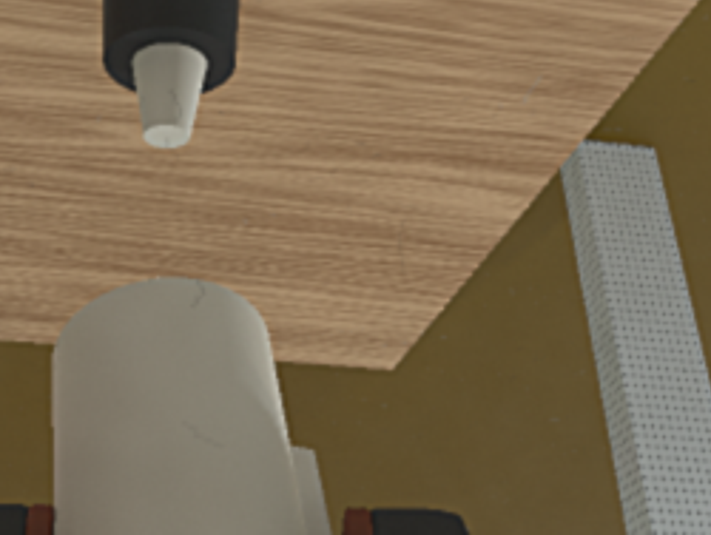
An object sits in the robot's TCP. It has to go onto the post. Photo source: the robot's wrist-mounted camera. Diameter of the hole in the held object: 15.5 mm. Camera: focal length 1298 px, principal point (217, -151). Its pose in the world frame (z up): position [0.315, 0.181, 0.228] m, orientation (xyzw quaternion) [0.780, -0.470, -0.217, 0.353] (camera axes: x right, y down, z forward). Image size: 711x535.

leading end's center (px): (161, 352)
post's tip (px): (166, 136)
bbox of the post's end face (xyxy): [143, 125, 189, 147]
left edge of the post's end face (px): (143, 136)
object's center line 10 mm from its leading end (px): (171, 454)
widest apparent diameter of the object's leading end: 217 px
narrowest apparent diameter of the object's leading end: 147 px
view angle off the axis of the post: 61°
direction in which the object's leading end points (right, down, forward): [-0.12, -0.48, 0.87]
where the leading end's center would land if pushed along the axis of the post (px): (168, 147)
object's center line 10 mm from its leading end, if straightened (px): (157, 475)
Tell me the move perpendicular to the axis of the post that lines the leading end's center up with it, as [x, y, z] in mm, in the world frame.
[1.9, 1.1, 0.0]
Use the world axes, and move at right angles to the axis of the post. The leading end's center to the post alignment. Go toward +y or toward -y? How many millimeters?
+y, 1.1 mm
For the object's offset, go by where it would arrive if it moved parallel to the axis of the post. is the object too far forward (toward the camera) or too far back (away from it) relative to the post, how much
too far back, 2.2 mm
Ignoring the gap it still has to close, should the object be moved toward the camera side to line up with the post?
Yes
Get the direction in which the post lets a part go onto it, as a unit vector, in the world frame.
[0.00, 0.00, -1.00]
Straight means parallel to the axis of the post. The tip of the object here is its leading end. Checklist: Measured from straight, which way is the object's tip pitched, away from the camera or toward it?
The tip is pitched 20° away from the camera.
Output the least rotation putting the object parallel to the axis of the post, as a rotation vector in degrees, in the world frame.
[3, -21, 0]
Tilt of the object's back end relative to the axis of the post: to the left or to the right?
right
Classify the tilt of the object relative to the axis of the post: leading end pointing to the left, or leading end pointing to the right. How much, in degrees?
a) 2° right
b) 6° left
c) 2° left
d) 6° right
b
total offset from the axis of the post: 2.2 mm
